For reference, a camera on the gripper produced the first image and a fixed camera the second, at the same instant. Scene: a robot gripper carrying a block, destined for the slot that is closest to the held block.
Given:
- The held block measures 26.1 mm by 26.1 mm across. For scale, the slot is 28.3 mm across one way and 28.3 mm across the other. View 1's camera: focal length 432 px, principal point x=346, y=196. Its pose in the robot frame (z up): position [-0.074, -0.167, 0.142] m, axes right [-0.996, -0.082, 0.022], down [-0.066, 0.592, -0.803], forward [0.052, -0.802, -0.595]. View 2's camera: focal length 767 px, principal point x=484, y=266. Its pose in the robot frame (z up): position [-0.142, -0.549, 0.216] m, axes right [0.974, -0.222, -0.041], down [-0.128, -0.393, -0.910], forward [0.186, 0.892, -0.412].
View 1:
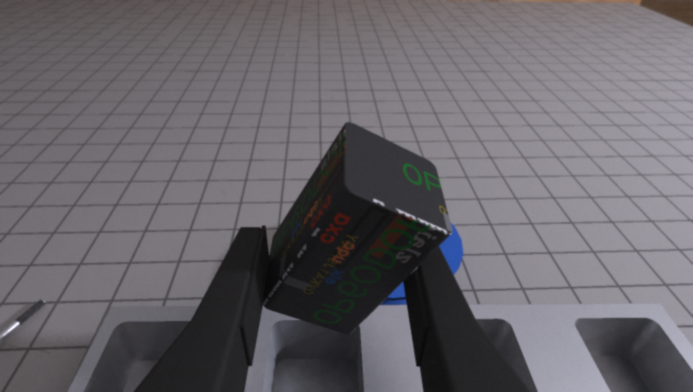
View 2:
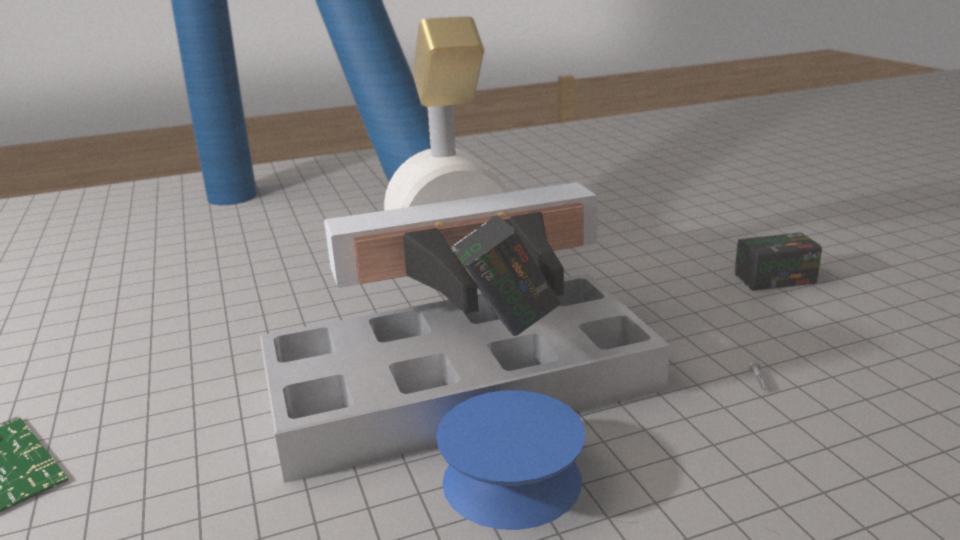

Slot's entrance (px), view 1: x=314, y=359
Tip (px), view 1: x=311, y=281
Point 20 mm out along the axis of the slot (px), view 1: x=313, y=316
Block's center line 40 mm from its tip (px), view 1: x=390, y=181
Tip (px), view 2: x=528, y=309
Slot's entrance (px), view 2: x=522, y=351
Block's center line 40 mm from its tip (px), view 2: x=484, y=243
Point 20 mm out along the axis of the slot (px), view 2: x=521, y=314
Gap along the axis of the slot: 25.9 mm
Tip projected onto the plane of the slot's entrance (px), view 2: x=529, y=358
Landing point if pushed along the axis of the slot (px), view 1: x=313, y=338
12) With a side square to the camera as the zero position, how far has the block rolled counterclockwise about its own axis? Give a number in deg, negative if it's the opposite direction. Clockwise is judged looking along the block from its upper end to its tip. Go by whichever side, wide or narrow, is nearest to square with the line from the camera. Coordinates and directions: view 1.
+26
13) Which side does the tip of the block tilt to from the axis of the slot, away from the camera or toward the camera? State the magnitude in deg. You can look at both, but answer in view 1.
Away, 6°
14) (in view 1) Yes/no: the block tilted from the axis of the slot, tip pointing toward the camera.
No
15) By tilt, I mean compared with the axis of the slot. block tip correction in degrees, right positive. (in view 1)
27
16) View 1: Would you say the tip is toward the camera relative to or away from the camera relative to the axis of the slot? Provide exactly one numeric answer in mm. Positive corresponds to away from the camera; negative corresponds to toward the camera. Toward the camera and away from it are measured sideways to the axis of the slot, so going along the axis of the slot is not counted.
+7.1
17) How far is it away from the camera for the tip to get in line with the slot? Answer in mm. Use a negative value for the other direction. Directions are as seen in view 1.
-7.1
